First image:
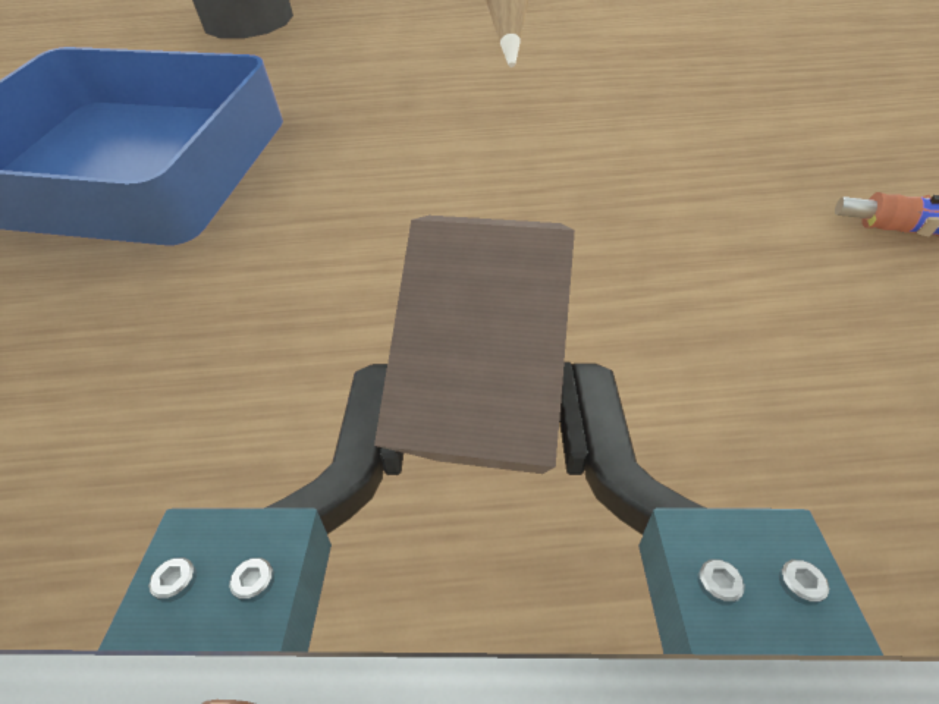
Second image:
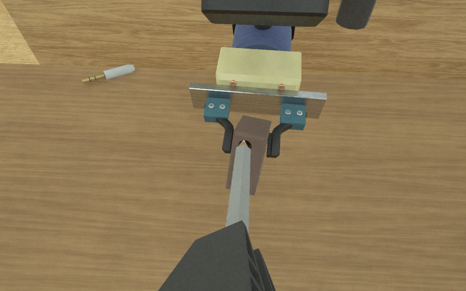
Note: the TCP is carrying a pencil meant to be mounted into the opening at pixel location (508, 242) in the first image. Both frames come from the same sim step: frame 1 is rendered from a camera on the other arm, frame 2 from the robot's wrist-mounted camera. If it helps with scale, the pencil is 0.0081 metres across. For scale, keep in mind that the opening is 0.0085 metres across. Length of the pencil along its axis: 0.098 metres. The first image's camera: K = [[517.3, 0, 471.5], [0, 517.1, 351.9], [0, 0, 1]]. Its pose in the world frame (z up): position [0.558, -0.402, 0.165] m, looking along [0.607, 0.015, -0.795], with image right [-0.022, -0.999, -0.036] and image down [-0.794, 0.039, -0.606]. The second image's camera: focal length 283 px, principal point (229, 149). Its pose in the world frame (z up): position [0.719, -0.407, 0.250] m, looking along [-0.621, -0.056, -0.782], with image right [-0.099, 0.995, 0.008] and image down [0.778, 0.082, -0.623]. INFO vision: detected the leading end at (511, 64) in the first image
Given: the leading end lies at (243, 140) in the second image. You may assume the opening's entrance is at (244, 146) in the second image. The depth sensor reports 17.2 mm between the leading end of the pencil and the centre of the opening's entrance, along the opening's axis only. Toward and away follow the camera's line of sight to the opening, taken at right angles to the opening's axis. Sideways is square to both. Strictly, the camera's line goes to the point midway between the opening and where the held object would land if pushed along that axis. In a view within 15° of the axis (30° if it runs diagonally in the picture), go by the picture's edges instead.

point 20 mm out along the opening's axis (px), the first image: (523, 115)
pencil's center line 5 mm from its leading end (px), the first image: (509, 29)
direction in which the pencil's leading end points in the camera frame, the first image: [0.04, 0.98, -0.21]
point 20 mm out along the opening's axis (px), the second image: (237, 162)
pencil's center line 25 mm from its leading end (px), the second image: (241, 163)
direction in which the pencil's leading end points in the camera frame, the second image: [0.08, -0.44, 0.90]
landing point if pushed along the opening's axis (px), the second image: (249, 128)
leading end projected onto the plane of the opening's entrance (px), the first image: (496, 192)
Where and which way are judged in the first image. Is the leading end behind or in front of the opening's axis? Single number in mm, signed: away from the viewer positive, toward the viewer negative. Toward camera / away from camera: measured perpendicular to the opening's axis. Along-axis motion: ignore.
-12
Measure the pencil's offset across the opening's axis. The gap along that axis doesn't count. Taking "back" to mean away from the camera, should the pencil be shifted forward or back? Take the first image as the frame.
back
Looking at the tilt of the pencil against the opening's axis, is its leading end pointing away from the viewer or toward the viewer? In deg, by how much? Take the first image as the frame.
1° away
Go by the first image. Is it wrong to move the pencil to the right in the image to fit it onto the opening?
No
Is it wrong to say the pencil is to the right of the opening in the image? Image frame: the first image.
Yes
